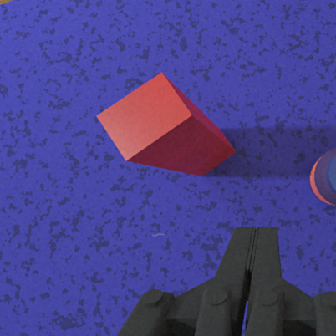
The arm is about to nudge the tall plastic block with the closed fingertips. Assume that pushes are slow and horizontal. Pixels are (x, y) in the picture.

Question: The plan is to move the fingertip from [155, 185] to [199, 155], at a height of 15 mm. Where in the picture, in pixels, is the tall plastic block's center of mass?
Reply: [187, 139]

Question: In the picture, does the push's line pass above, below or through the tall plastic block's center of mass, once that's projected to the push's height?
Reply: Through it

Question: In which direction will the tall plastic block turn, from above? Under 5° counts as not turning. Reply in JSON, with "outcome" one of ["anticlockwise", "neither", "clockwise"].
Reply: {"outcome": "neither"}
